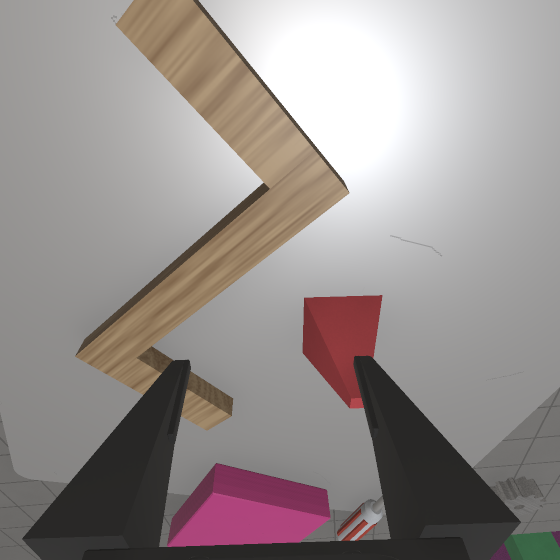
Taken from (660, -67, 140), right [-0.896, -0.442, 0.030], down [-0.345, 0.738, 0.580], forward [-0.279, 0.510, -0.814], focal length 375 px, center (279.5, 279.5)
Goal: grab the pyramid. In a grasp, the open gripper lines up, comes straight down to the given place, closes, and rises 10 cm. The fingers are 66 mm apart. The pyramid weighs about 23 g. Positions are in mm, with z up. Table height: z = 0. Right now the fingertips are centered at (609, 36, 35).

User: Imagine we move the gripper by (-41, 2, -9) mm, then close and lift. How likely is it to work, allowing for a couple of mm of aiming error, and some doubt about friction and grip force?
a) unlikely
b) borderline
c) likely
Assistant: c

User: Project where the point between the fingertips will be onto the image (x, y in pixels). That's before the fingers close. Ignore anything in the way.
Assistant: (351, 375)

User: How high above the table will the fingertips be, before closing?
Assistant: 26 mm
